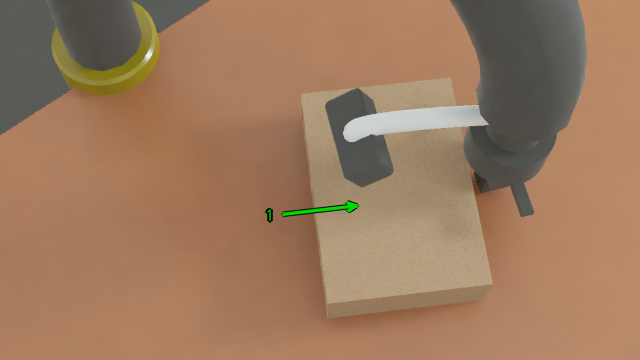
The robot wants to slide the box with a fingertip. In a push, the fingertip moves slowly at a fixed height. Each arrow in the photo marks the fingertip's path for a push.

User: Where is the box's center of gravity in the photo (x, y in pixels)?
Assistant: [390, 195]
